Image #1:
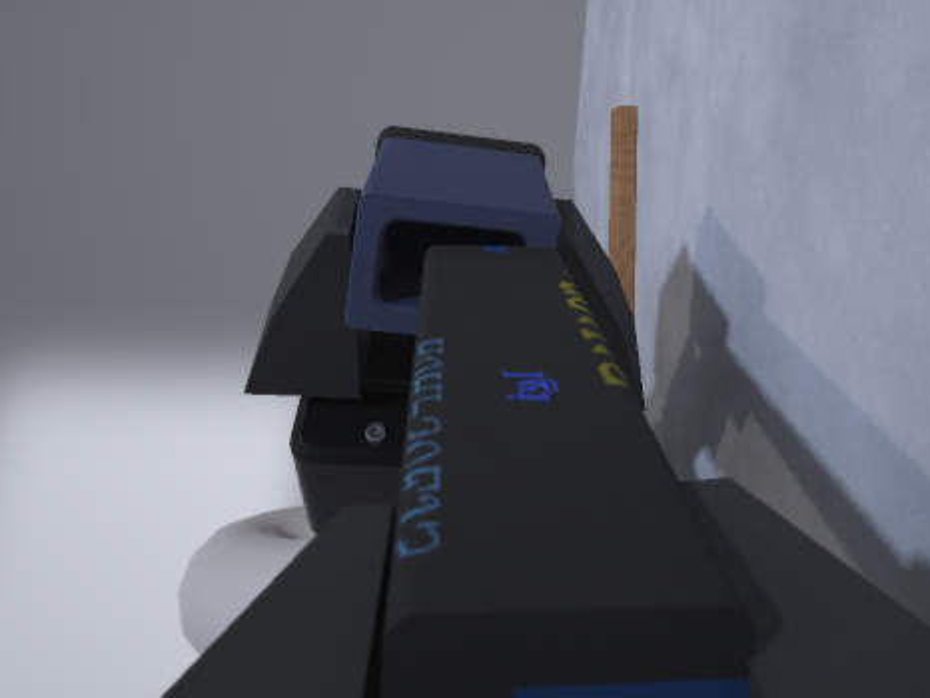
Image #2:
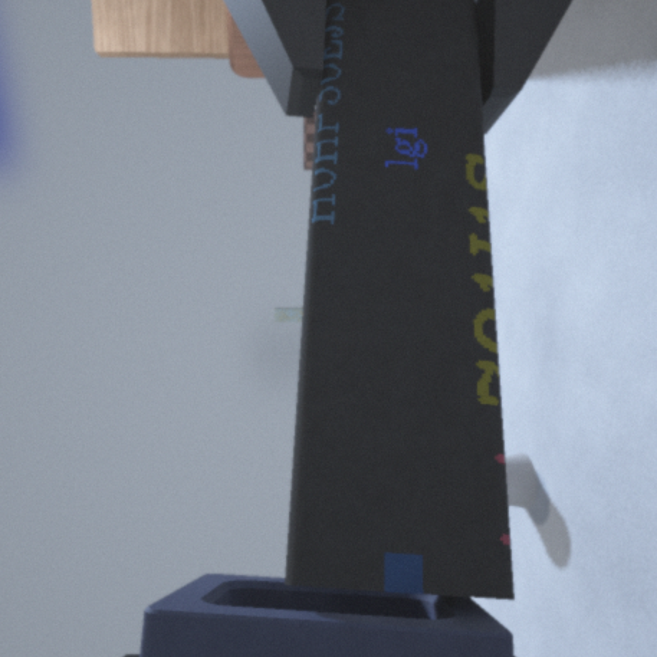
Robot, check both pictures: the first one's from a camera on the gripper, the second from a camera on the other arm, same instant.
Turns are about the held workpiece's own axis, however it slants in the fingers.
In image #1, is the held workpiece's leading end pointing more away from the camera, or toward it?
away
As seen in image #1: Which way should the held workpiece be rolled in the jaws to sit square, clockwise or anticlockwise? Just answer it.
anticlockwise
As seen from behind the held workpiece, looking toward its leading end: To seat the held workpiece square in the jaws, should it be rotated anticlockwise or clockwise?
anticlockwise
